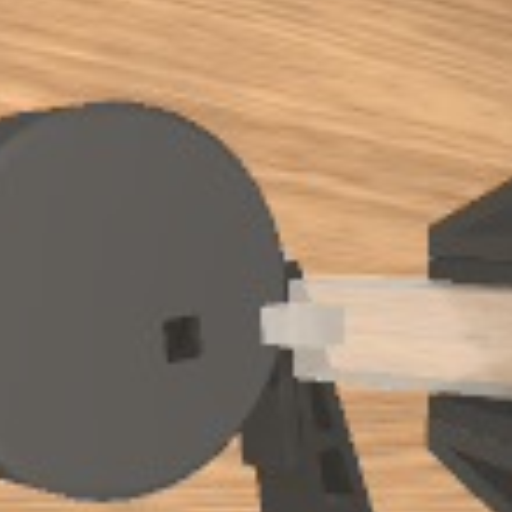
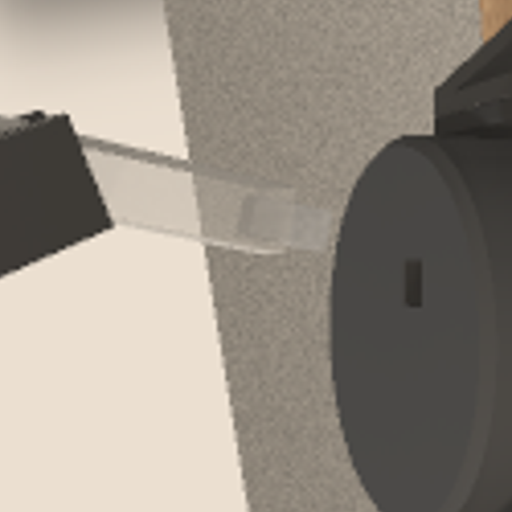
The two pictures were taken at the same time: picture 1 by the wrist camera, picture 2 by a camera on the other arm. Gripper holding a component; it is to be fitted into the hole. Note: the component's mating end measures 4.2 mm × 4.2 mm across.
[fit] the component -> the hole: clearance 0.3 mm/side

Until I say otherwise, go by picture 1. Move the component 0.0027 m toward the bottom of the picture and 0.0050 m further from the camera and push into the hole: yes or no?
No. That move goes the wrong way. Swing the component's rear end 12° nearer to the camera, pivoting on its tip. Shift the component 0.0027 m toward the bottom of the picture and 0.0050 m nearer to the camera. Then guide it straight in.
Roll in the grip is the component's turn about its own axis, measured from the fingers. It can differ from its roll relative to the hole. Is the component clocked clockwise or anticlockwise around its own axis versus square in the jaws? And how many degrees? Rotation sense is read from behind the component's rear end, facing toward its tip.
Can't tell exactly from this view: somewhere between 8° clockwise and 21° anticlockwise. A closer look or another angle would help.
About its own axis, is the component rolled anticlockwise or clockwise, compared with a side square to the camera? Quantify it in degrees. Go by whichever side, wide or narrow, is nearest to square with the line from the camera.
Unclear from this view: somewhere between 16° clockwise and 19° anticlockwise. A closer look or another angle would help.
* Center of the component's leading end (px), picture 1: [273, 322]
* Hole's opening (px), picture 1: [183, 338]
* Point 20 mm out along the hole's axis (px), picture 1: [293, 349]
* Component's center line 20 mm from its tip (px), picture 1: [420, 332]
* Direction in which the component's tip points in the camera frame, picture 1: [-0.85, -0.01, 0.53]
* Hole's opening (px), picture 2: [412, 283]
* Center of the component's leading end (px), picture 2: [321, 231]
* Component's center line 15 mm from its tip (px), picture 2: [182, 200]
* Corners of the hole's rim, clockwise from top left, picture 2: [403, 260], [421, 260], [421, 306], [403, 304]
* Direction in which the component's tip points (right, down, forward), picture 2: [0.86, 0.20, 0.48]
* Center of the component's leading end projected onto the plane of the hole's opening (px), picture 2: [407, 232]
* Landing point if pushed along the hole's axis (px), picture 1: [221, 318]
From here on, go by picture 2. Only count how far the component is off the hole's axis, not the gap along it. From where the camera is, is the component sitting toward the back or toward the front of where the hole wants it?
back
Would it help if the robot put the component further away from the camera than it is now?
No
